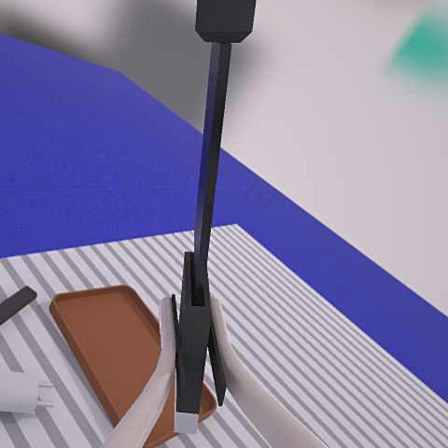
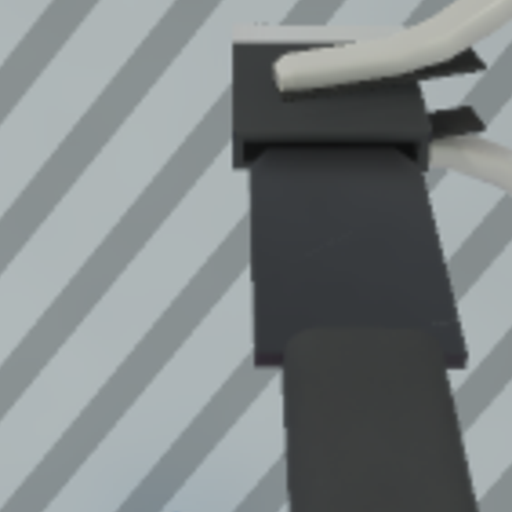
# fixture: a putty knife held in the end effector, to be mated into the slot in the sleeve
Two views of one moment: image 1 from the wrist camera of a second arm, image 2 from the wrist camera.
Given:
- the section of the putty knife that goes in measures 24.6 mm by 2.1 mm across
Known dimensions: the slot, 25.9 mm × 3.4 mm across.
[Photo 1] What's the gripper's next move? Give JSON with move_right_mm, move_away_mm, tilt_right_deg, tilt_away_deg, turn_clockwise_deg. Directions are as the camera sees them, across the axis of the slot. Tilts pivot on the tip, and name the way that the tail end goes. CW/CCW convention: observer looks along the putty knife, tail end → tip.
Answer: {"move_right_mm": 0.0, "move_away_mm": 0.0, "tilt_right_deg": 0, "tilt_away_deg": 0, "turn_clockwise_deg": 0}
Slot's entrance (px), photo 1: (196, 277)
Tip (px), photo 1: (196, 276)
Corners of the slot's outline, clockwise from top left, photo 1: (189, 253), (201, 254), (205, 306), (191, 305)
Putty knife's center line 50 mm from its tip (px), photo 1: (215, 88)
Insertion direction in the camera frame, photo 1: [-0.02, 0.90, 0.44]
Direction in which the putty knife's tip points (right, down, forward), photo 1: [-0.02, 0.90, 0.44]
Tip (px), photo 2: (331, 151)
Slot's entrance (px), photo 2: (331, 151)
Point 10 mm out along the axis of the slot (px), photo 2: (335, 180)
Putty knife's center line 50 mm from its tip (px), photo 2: (354, 320)
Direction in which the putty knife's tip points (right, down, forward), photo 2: [0.03, -0.57, 0.82]
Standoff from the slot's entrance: 0.2 mm
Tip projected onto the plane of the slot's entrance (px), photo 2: (331, 151)
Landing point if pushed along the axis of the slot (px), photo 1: (196, 277)
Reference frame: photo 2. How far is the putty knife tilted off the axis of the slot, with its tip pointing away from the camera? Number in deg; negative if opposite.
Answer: 0
